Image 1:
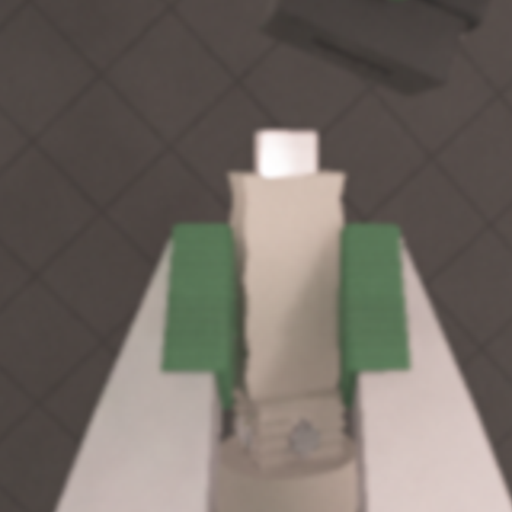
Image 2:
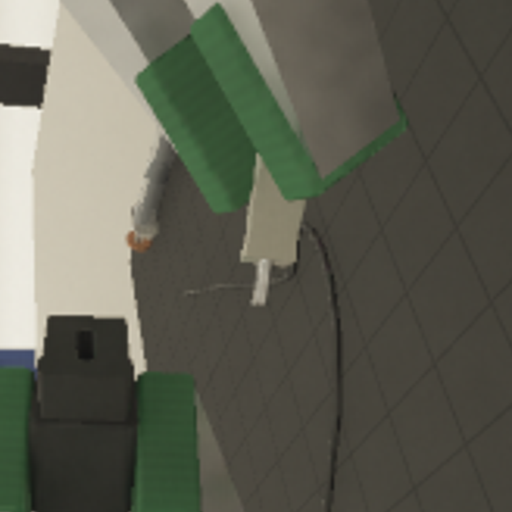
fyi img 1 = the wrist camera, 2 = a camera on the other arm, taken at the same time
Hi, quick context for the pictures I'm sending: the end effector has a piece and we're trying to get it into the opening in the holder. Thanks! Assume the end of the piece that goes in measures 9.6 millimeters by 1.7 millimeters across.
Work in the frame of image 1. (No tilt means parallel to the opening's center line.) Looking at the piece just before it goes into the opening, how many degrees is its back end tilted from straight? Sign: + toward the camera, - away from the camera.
-9°
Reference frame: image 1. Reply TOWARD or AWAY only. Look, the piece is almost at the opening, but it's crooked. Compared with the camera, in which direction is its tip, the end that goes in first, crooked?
TOWARD
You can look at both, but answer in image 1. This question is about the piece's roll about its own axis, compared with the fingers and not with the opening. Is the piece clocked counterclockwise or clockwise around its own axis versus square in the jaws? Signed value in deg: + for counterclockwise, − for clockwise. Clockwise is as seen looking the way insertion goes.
-21
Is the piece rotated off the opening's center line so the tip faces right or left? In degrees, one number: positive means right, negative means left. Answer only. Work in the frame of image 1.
-19
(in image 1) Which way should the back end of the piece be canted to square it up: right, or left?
It should be canted left.
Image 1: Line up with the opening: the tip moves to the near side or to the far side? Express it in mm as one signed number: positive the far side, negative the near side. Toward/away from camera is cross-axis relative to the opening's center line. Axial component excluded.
-24.2
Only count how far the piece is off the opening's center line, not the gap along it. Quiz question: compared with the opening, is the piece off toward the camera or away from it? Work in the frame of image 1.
Away from it
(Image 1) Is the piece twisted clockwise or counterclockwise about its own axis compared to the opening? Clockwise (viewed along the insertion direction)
clockwise
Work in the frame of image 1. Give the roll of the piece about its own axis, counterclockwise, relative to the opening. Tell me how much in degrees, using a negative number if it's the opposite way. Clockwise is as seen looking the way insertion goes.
-10
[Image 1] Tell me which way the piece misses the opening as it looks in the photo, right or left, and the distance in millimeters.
Left, 4.6 millimeters
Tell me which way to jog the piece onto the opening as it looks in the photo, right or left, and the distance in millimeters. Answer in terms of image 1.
Right, 4.6 millimeters
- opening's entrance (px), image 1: (350, 57)
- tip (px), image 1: (286, 131)
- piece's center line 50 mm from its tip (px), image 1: (287, 447)
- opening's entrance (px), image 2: (86, 343)
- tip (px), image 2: (258, 304)
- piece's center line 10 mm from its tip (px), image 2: (270, 233)
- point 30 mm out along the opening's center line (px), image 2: (93, 126)
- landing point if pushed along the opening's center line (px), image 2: (251, 349)
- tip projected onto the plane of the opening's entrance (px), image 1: (302, 85)
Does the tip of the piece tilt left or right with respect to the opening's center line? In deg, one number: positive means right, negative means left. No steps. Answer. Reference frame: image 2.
-2
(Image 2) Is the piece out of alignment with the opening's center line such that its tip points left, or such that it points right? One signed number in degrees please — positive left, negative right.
2
